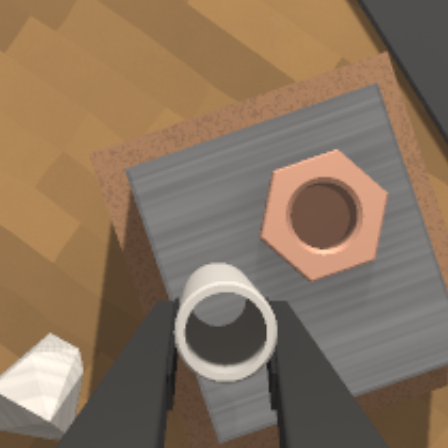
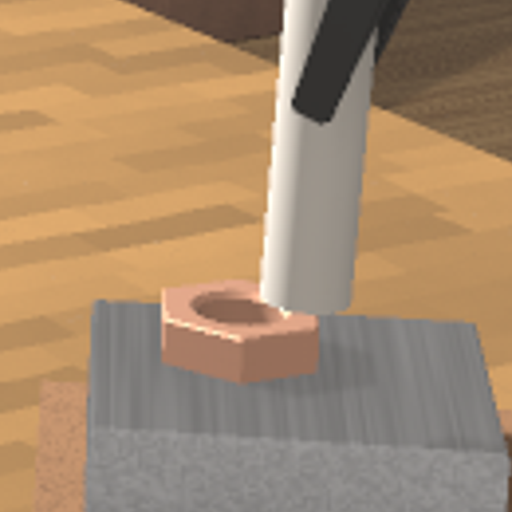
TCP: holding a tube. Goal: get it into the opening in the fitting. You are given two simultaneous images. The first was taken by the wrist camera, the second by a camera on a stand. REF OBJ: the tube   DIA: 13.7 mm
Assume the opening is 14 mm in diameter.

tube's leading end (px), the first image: (217, 298)
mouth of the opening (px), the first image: (324, 215)
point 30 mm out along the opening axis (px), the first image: (342, 210)
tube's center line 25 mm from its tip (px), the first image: (220, 309)
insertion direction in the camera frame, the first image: [-0.01, -0.03, 1.00]
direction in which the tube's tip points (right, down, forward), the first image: [-0.03, -0.05, 1.00]
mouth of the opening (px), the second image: (240, 307)
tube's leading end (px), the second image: (305, 298)
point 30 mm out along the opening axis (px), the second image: (251, 127)
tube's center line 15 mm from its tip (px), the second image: (313, 204)
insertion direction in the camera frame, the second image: [-0.02, 0.98, 0.22]
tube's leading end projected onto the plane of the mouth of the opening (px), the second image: (301, 371)
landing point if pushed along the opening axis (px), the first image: (218, 295)
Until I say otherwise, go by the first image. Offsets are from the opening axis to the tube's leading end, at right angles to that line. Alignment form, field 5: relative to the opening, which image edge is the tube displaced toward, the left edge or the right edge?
Left edge
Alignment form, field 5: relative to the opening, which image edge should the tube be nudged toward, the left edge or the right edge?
Right edge
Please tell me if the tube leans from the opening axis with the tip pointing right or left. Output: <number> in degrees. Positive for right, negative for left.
-1
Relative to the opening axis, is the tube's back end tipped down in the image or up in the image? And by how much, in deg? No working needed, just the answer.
1 degree down
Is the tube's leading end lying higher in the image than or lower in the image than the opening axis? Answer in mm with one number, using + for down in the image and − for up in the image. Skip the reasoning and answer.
16.4
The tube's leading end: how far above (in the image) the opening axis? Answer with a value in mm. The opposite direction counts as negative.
-16.4
